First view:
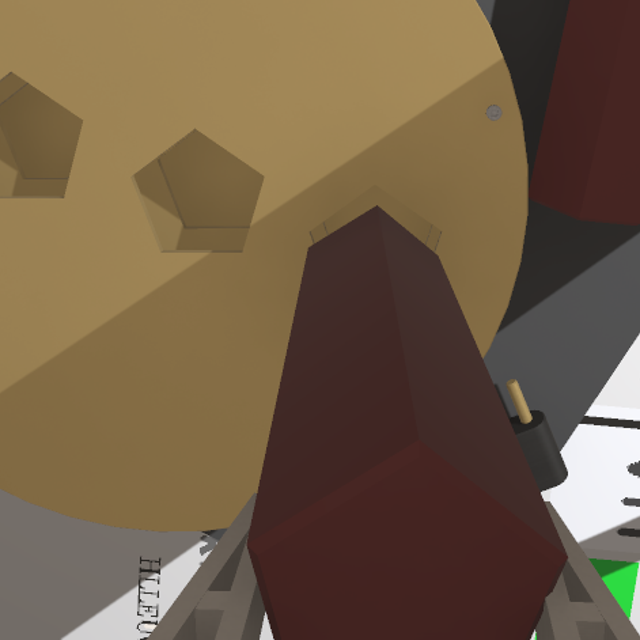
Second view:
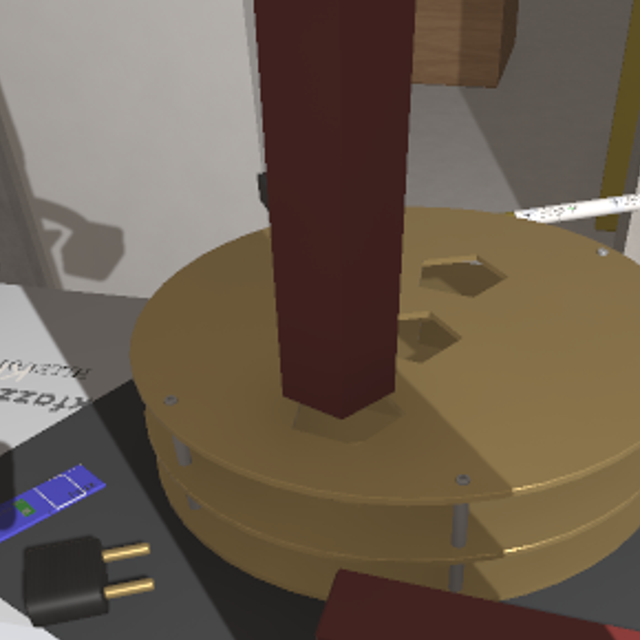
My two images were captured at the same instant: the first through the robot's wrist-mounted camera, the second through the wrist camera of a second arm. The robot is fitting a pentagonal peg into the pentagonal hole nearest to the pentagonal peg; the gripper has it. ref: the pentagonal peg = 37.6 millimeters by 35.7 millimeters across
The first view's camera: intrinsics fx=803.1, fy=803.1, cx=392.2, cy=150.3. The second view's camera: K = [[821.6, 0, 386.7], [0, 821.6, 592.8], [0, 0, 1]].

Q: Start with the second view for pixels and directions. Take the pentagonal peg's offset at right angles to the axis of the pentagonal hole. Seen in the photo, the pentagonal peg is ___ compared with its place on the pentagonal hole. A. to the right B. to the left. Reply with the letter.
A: B

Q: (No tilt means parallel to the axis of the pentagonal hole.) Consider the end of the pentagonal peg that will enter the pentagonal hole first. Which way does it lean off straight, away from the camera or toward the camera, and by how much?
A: Away from the camera, 4°

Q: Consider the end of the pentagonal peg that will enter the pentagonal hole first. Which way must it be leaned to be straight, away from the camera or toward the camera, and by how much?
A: Toward the camera, 4°

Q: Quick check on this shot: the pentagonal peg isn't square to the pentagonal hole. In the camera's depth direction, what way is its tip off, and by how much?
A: Away from the camera, 4°

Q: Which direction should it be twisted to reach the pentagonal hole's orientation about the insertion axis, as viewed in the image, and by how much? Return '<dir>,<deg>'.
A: counterclockwise,5

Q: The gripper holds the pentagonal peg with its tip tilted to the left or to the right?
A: The tip is tilted to the left.

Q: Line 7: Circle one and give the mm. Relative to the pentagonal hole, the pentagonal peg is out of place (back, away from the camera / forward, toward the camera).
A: Back, away from the camera, 1.4 mm

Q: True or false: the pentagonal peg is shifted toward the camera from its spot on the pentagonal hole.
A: False
